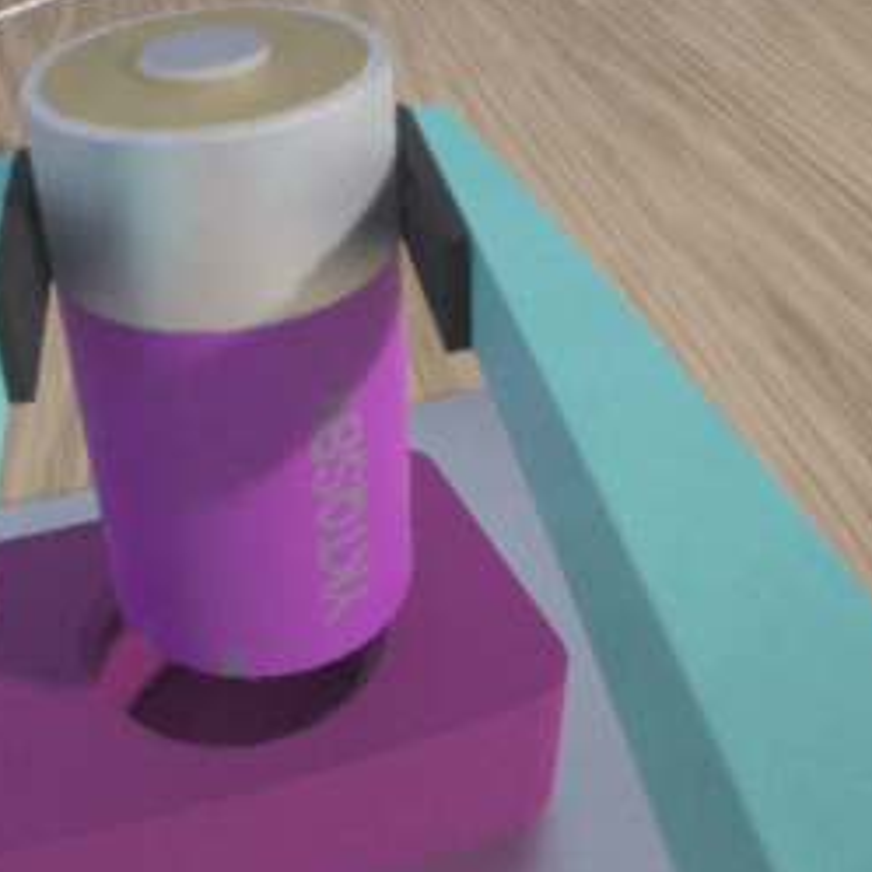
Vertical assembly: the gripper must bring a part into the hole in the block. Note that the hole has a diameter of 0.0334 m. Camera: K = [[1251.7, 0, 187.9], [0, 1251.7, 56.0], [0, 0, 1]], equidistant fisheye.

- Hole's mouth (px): [231, 630]
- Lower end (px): [263, 571]
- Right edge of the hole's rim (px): [368, 611]
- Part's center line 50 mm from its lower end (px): [216, 172]
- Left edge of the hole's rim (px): [95, 645]
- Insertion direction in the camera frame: [0.11, 0.93, 0.34]
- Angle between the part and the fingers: 90 deg
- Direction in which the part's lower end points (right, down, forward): [0.11, 0.93, 0.34]
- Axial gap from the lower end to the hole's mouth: 13.7 mm
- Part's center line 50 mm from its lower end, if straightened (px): [216, 172]
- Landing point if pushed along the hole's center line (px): [272, 651]
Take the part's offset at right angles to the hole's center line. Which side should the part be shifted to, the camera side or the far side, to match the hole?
The far side, 4.3 mm.
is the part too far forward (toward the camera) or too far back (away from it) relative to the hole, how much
too far forward, 4.3 mm
